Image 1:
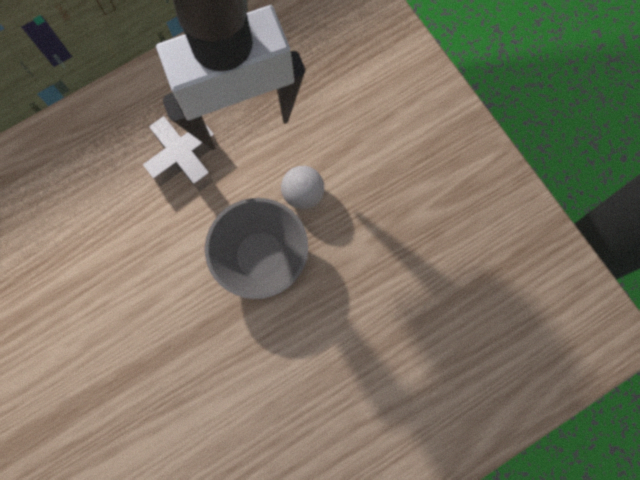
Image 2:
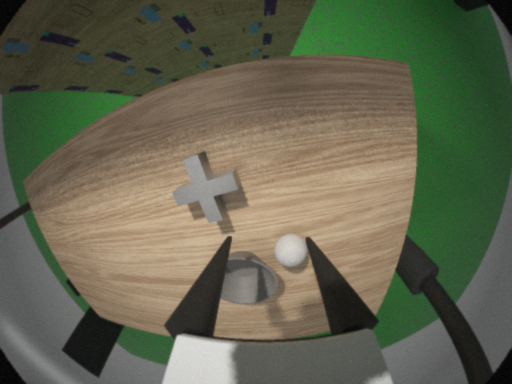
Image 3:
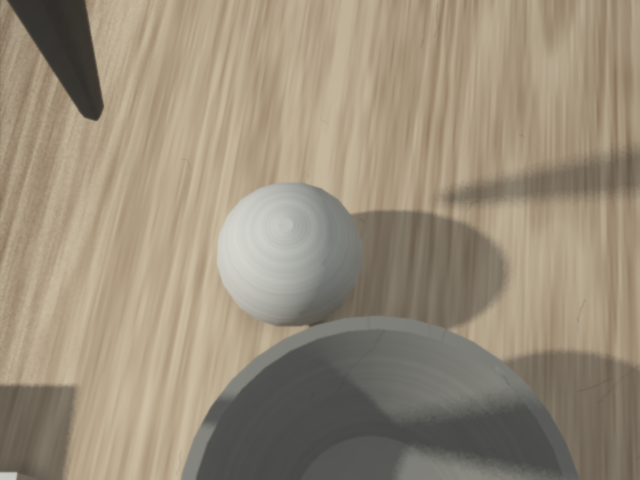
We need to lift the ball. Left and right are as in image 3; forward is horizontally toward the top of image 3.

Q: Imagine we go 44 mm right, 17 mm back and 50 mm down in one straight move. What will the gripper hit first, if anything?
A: The ball
